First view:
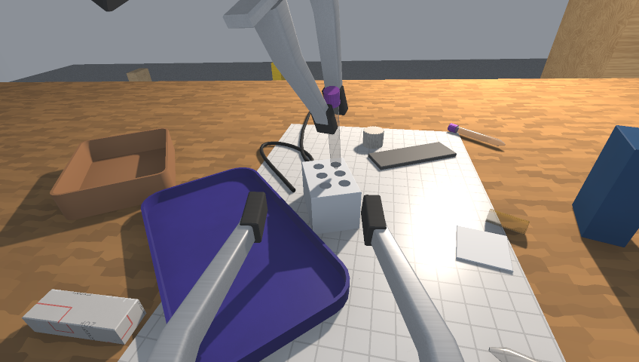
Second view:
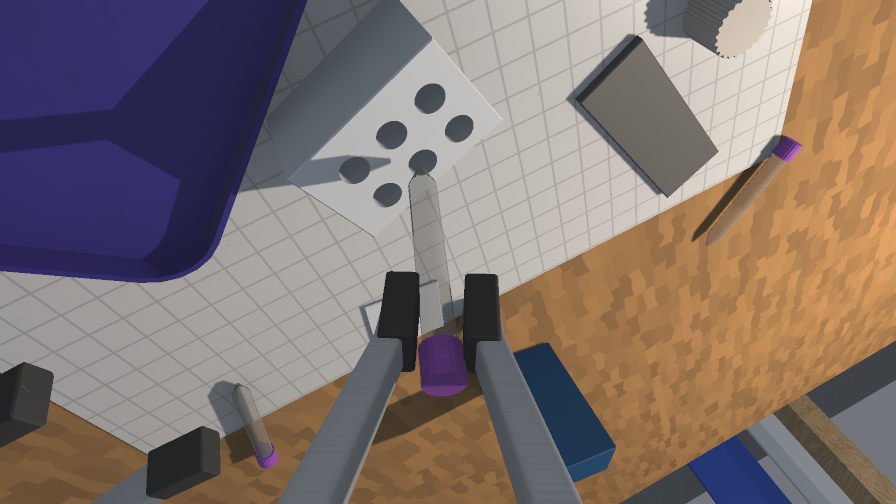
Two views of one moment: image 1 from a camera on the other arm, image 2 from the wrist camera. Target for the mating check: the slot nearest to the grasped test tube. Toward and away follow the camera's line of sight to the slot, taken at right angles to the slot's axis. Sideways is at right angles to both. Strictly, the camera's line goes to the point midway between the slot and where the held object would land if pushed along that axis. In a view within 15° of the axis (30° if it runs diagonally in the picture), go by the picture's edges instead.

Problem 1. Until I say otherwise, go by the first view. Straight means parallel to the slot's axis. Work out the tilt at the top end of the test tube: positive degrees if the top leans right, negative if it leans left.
-2°
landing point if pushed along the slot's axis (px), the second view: [413, 158]
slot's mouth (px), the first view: [339, 173]
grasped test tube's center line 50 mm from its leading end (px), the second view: [433, 283]
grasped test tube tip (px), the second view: [420, 169]
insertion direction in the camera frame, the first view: [0.03, 0.84, 0.54]
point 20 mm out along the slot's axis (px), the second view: [443, 195]
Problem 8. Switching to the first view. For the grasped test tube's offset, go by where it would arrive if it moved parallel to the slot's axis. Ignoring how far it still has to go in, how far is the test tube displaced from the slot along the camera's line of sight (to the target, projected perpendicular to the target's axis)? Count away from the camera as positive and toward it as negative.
-2.0 mm
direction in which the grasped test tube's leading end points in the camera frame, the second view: [-0.10, -0.75, 0.65]
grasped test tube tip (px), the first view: [336, 168]
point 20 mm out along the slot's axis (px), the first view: [340, 154]
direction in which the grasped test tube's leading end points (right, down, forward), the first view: [0.09, 0.65, 0.76]
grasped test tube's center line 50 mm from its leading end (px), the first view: [333, 125]
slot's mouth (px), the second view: [422, 162]
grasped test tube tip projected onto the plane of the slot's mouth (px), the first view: [336, 174]
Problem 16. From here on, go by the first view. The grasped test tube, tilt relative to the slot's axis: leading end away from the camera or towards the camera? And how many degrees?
away, 17°
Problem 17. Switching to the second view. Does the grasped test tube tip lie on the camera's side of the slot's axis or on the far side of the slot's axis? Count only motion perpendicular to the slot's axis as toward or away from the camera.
camera's side
